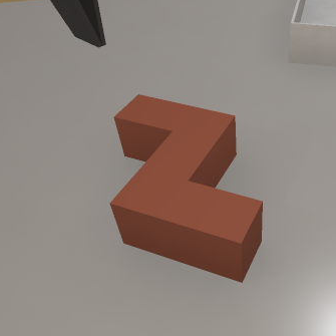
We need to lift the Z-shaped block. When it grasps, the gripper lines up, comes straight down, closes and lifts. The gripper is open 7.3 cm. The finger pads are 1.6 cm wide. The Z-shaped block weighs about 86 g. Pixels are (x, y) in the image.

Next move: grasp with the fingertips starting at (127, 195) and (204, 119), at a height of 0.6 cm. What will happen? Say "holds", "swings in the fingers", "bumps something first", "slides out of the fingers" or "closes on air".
holds
